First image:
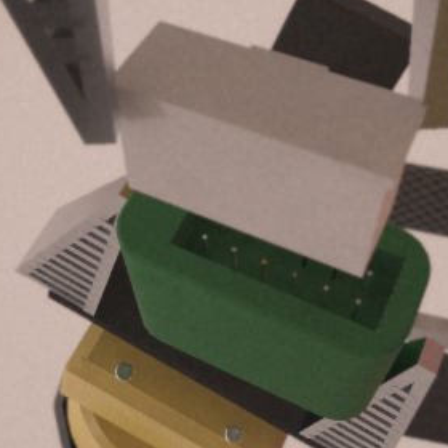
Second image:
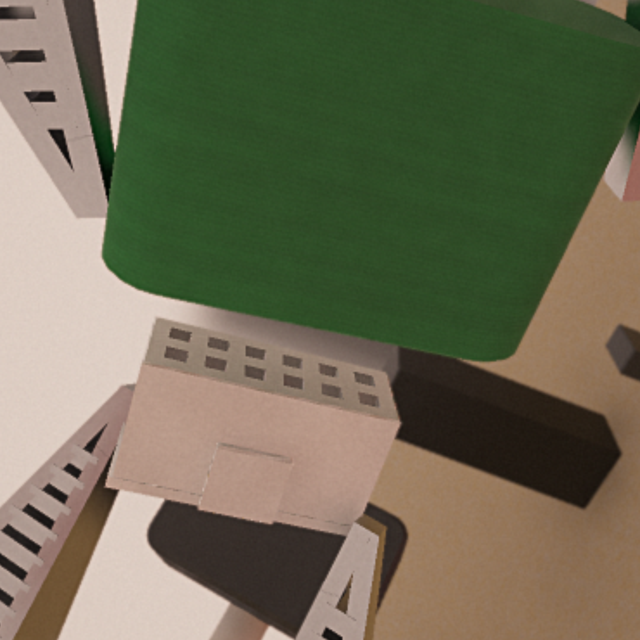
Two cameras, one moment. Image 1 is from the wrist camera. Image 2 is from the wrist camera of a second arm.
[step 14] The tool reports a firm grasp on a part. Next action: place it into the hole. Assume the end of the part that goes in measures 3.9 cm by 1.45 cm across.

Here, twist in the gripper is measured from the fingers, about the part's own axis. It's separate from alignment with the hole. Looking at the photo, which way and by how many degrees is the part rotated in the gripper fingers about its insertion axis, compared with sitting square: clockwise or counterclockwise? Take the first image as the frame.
clockwise, 28.2°
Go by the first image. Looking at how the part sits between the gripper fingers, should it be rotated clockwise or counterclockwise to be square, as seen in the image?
Counterclockwise
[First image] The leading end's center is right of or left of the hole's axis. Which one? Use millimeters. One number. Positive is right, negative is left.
-5.4
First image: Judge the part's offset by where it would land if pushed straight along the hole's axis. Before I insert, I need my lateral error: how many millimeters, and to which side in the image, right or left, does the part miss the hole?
5.4 mm, left
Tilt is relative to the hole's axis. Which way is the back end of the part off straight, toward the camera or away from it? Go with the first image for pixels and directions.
Away from the camera, by 7.9°.
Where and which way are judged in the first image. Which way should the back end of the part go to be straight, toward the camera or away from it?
Toward the camera, by 7.9°.
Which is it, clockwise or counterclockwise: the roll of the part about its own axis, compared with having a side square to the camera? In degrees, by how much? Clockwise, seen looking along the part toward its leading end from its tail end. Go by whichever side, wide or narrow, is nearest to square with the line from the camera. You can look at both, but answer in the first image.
21.5° clockwise
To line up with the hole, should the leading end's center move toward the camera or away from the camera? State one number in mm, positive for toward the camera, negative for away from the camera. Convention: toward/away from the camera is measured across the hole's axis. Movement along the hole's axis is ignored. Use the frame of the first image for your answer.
-0.8
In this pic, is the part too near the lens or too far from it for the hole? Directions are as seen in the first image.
Too near
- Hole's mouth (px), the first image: (286, 250)
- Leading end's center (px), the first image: (258, 197)
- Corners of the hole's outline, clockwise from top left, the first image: (206, 179), (406, 258), (377, 332), (169, 243)
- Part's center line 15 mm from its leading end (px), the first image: (262, 131)
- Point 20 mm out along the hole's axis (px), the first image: (293, 192)
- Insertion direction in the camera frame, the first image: [0.03, 0.53, 0.85]
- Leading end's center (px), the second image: (274, 367)
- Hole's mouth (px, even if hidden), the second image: (339, 280)
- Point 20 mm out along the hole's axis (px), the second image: (303, 389)
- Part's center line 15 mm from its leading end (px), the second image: (248, 445)
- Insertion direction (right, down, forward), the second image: [0.25, -0.83, -0.49]
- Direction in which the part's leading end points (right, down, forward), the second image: [0.29, -0.88, -0.37]
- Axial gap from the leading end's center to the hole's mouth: 18.9 mm
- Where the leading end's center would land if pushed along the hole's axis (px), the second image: (305, 264)
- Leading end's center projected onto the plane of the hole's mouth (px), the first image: (255, 252)
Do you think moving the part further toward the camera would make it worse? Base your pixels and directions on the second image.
No
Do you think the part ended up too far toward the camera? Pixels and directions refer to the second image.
No
